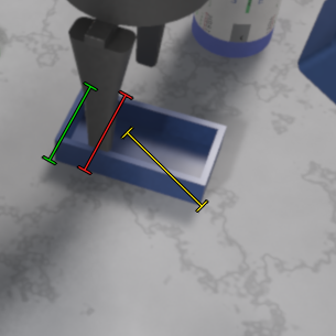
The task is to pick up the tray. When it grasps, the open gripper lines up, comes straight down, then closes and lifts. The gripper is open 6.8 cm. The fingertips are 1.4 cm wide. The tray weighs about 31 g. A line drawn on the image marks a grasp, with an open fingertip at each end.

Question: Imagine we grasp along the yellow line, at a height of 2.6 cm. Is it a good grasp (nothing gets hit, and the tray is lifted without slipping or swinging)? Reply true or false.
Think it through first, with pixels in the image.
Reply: Open fingertips: [127, 132] and [201, 206]
Way in: clear.
Between the pads: nothing. They close 0.5 cm short of it.
Answer: false
